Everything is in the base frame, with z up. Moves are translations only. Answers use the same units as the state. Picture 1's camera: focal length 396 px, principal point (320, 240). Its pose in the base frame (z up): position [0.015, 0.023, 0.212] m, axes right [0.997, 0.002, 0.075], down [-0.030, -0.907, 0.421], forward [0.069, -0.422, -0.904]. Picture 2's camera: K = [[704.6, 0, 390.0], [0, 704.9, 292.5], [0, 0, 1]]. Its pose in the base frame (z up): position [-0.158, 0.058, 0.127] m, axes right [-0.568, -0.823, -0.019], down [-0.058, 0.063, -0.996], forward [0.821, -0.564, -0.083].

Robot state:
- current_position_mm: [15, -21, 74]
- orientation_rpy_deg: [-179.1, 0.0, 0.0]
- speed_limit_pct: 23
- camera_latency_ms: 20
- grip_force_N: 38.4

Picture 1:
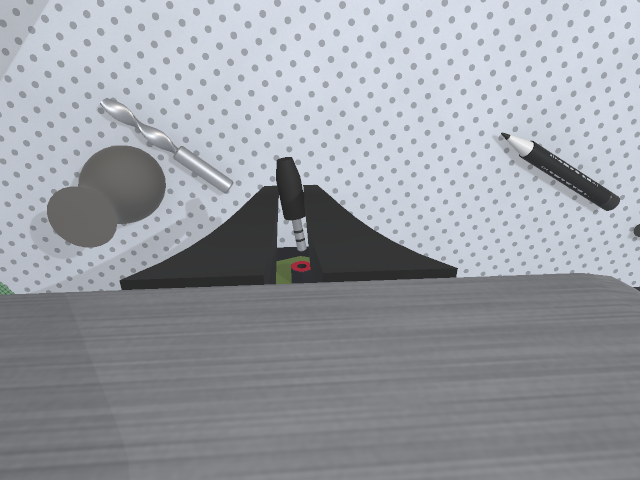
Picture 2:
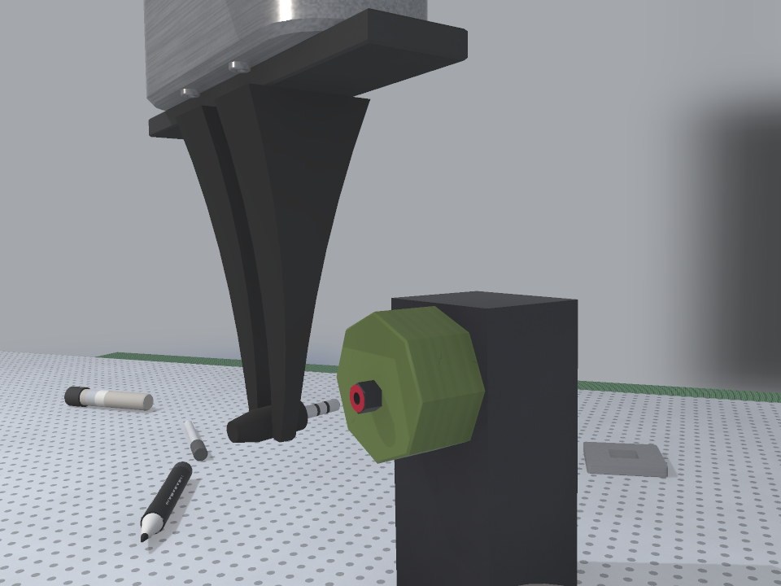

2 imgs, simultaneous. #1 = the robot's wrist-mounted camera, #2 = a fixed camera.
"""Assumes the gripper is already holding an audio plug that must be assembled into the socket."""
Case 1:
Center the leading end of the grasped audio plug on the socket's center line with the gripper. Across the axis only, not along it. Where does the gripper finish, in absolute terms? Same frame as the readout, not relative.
[15, -21, 75]
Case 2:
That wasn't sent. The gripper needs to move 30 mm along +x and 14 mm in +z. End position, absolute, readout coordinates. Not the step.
[45, -21, 88]
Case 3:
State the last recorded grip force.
38.4 N
